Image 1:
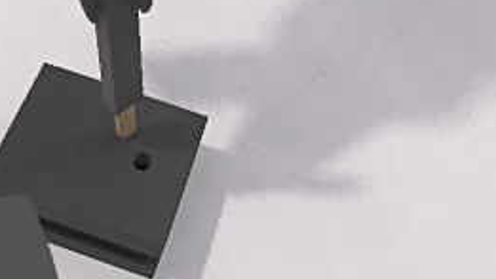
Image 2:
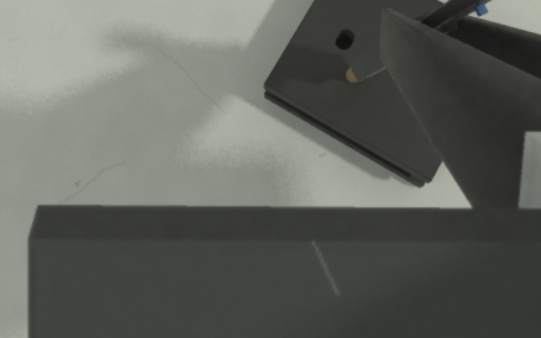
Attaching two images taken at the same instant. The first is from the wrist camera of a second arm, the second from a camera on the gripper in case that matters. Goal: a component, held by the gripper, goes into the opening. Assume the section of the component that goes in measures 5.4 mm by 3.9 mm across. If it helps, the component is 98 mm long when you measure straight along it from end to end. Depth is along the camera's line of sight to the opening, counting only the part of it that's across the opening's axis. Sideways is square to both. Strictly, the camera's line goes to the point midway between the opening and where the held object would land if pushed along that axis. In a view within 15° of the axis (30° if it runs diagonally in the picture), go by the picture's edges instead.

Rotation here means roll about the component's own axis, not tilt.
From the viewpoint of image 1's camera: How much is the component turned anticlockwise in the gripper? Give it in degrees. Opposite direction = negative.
25
